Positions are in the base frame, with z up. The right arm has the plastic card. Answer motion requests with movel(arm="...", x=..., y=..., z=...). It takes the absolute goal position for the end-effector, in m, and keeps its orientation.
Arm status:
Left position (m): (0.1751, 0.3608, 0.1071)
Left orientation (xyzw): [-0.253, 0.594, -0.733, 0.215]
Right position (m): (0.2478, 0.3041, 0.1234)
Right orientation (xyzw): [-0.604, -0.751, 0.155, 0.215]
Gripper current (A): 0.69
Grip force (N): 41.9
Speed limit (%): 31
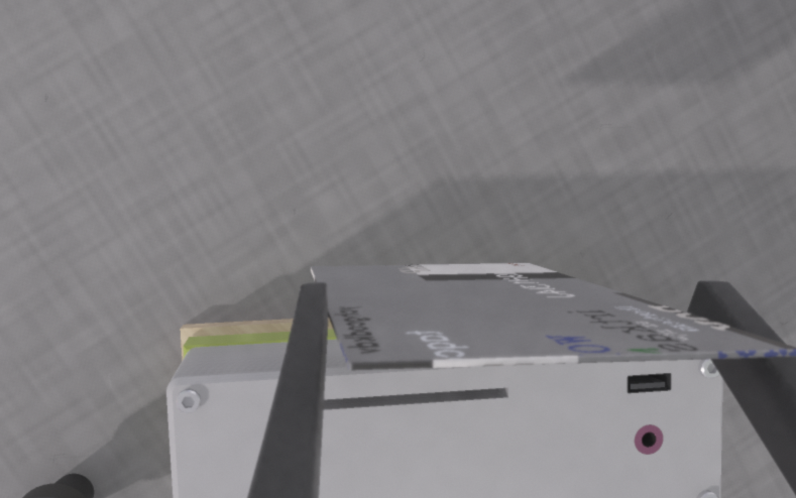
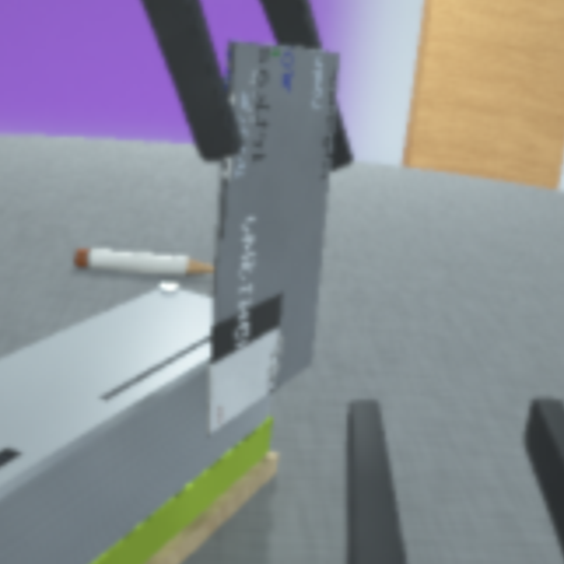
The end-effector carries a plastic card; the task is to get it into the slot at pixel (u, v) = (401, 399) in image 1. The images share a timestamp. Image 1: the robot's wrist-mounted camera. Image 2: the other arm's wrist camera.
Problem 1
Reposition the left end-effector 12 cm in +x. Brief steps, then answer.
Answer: Now at (0.1751, 0.3608, 0.1071)
Move by (0.1200, 0.0000, 0.0000)
x: 0.1751 + 0.1200 = 0.2951
y: 0.3608 + 0.0000 = 0.3608
z: 0.1071 + 0.0000 = 0.1071
Answer: movel(arm="left", x=0.2951, y=0.3608, z=0.1071)
